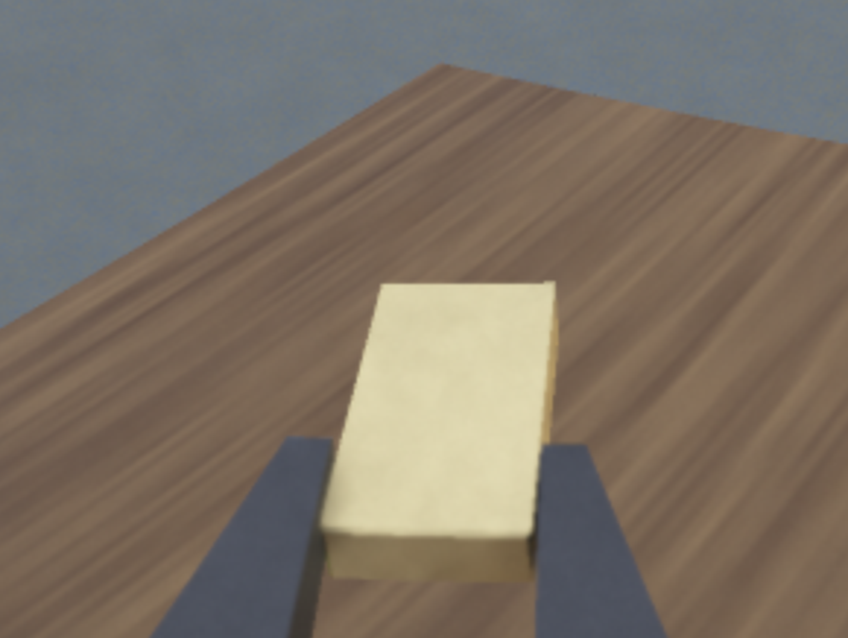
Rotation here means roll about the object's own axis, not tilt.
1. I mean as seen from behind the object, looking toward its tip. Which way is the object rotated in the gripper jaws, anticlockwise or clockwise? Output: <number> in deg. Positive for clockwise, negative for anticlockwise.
-3

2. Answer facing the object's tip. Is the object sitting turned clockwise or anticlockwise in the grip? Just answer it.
Clockwise

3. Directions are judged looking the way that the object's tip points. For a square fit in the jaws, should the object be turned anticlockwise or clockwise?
Clockwise
